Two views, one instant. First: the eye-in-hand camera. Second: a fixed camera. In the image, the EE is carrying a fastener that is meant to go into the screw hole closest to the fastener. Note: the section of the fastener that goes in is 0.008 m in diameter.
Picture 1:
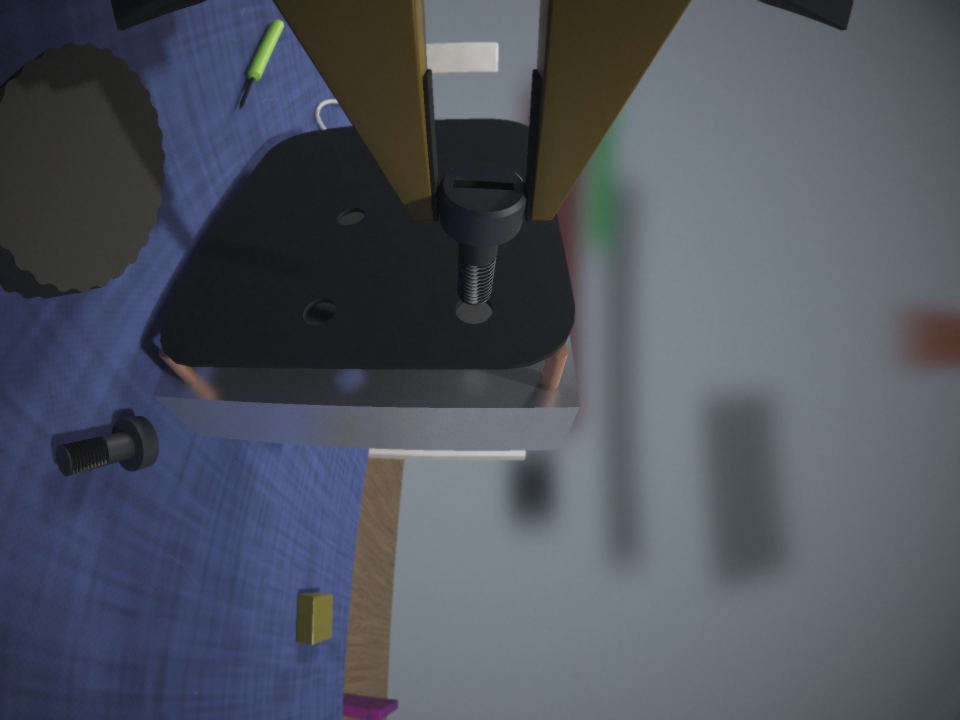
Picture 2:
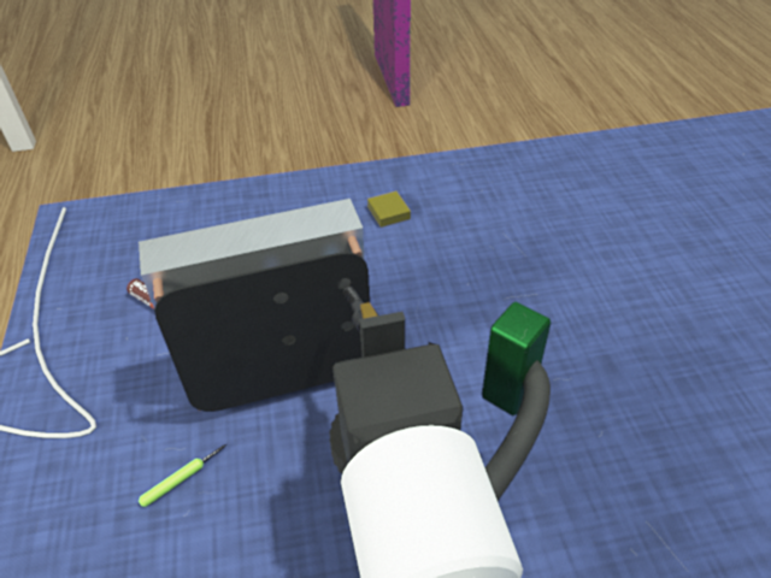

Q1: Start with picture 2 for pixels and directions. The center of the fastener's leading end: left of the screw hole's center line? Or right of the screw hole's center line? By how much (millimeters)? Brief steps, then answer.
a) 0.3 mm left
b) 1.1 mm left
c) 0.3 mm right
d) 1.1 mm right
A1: Tip at [348, 291], screw hole at [343, 283]
Gap along the axis ≈ 7.4 mm
Pushed straight in, it lands at [345, 283]
Its miss has a component of 1.8 px right
Scale that way ≈ 1.6 px/mm
Offset = 1.8 / 1.6 = 1.1 mm
Answer: d
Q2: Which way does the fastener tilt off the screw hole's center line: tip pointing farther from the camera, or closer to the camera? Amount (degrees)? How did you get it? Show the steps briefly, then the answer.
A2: If it were straight, the fastener would be seen about 47° from end-on
It's seen about 45° from end-on
Its rear end leans 47 - 45 = 2° closer to the camera, so its tip points farther from the camera
Answer: 2° farther
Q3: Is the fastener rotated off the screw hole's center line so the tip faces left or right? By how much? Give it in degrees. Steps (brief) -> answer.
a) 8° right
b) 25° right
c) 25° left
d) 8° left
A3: Tip at [348, 291]
10 mm back along its center line: [354, 301]
If it were straight, that would be at [352, 302]
The difference has a component of 2.3 px right
At about 1.65 px/mm, that's 2.3 / 1.65 = 1.4 mm
Its rear end leans asin(1.4 / 10) = 8° that way, so its tip points left
Answer: d
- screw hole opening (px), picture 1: [473, 309]
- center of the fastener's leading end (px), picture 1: [474, 292]
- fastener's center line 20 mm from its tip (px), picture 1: [479, 232]
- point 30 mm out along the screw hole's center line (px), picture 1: [471, 209]
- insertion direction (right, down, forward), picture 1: [0.00, 0.57, 0.82]
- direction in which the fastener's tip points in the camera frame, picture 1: [-0.07, 0.45, 0.89]
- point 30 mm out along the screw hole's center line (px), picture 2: [356, 317]
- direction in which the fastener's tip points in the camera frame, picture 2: [-0.41, -0.59, 0.69]
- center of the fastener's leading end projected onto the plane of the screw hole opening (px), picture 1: [474, 312]
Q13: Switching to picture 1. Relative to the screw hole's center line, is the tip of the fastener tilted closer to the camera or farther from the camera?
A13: farther
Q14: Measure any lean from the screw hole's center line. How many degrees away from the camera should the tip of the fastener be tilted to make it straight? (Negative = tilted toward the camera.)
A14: -8°
